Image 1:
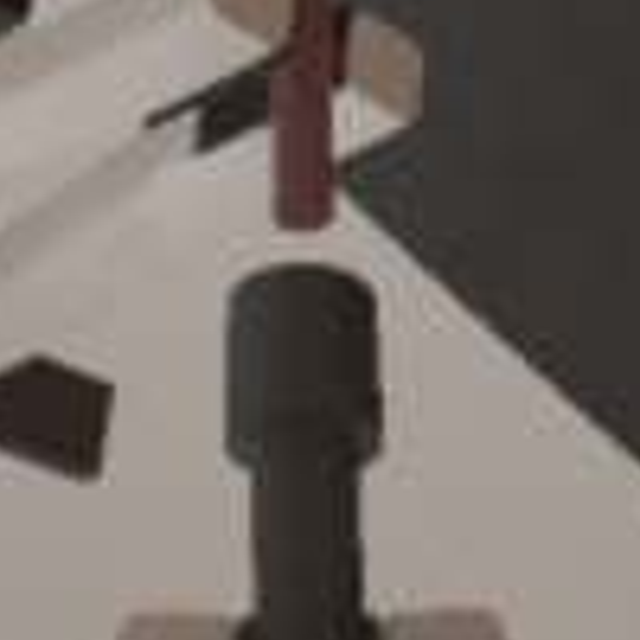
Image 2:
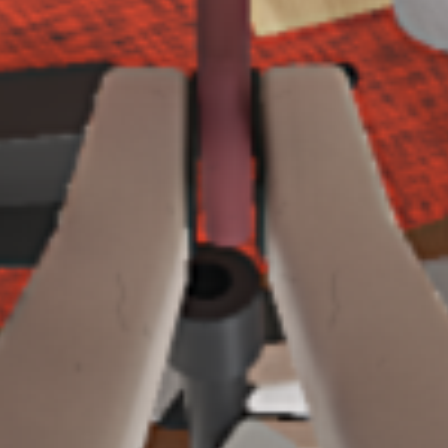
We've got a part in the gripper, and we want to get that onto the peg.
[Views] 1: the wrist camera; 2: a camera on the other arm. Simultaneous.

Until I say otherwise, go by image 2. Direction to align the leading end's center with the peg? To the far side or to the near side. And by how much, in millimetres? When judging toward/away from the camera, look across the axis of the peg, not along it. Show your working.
Image 2: leading end at [207, 280], peg at [227, 229]
Image 1: leading end at [301, 301], peg at [303, 215]
Let g be the gap along the axis, d the offset away from image 2's camera, and s the offset to the right in image 2
s ≈ -2.7 mm
In image 2 it looks 6.7 mm out along the axis: 0.64 g - 0.77 d - 0.01 s = 6.7
In image 1 it looks -0.3 mm across the axis (right is positive): 0.69 d - 0.72 s = -0.3
Solving: g = 6.5 mm, d = -3.3 mm
Answer: Far side, 3.3 mm
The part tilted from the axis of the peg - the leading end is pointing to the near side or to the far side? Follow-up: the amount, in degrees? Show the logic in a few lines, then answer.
Leading end at [207, 280]
30 mm back along its center line: [215, 394]
If it were straight, that would be at [212, 399]
The difference has a component of 4.8 px to the far side
At about 5.51 px/mm, that's 4.8 / 5.51 = 0.9 mm
Its rear end leans asin(0.9 / 30) = 2° that way, so its leading end points to the near side
Answer: Near side, 2°
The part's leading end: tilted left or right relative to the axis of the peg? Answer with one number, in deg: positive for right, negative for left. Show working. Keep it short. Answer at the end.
Leading end at [207, 280]
30 mm back along its center line: [215, 394]
If it were straight, that would be at [212, 399]
The difference has a component of 3.5 px right
At about 7.37 px/mm, that's 3.5 / 7.37 = 0.5 mm
Its rear end leans asin(0.5 / 30) = 1° that way, so its leading end points left
Answer: -1
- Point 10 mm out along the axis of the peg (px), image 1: [304, 309]
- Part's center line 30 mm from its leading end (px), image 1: [308, 606]
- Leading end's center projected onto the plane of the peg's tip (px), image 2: [205, 249]
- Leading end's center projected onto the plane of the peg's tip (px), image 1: [300, 241]
